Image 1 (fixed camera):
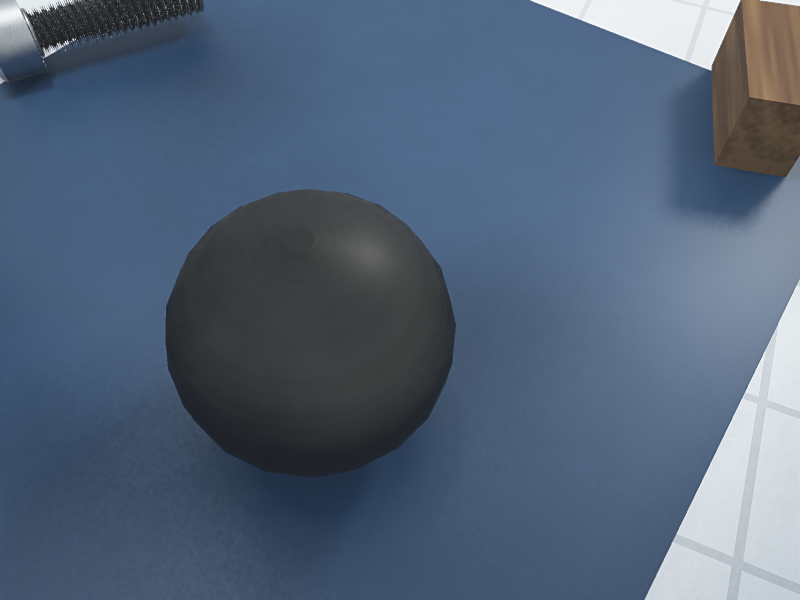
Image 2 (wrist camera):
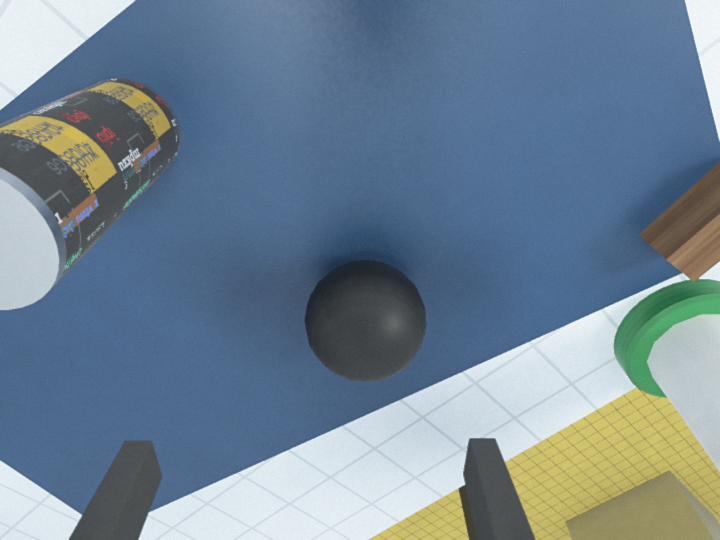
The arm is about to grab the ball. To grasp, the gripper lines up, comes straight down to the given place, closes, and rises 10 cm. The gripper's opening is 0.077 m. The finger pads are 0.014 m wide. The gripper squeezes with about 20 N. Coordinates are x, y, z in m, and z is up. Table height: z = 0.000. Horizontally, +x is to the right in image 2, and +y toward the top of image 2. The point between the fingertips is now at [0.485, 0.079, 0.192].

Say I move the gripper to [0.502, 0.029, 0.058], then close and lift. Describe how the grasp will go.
It slips out of the fingers as they lift.

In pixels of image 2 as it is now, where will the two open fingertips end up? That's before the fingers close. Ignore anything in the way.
[294, 311] and [438, 311]

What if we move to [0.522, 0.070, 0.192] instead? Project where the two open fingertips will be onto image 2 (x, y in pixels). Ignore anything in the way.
[309, 481] and [603, 479]

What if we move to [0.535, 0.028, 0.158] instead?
[357, 474] and [569, 473]

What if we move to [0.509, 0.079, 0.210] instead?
[237, 529] and [588, 525]
